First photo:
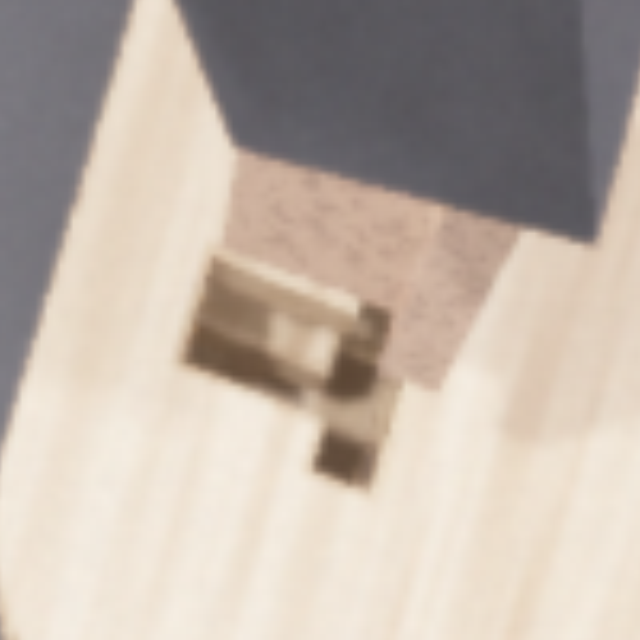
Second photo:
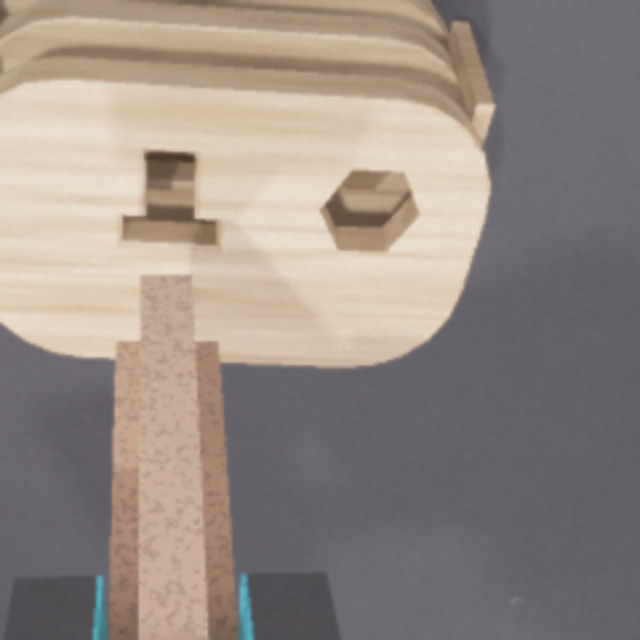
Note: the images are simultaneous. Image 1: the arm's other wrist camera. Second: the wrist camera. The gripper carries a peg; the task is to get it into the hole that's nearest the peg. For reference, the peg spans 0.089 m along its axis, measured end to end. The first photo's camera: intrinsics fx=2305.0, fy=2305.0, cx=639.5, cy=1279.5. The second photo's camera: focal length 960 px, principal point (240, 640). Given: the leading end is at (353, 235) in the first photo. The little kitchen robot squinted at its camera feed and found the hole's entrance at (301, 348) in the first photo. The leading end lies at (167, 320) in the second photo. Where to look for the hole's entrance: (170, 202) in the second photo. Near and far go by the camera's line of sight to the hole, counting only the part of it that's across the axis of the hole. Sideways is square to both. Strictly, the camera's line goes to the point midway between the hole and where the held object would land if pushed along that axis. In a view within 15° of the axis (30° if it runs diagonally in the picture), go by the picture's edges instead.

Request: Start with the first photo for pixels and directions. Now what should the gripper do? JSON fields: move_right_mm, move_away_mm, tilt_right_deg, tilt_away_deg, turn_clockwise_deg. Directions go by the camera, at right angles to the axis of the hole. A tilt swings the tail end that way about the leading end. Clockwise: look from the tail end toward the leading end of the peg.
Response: {"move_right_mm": -0.4, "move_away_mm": 0.2, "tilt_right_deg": 2, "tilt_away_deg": -1, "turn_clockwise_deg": 2}

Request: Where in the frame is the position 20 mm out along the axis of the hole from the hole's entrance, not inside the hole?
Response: (331, 275)

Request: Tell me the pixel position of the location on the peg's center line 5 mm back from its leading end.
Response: (362, 209)

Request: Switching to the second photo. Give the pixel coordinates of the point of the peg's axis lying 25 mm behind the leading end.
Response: (169, 433)

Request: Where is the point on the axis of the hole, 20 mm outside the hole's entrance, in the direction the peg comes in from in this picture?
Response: (169, 276)

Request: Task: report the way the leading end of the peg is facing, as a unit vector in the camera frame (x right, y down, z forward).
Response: [-0.06, -0.83, 0.56]

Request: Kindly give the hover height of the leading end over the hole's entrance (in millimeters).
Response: 30.3

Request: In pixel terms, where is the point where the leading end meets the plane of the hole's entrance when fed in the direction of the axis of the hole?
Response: (168, 204)

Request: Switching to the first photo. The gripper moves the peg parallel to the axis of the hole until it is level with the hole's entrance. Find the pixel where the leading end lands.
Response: (304, 353)

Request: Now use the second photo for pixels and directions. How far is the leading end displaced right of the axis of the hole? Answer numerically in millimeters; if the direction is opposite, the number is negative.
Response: -0.2

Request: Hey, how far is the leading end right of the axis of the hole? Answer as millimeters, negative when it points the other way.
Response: -0.2

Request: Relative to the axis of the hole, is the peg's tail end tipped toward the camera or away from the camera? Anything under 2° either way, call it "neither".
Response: neither
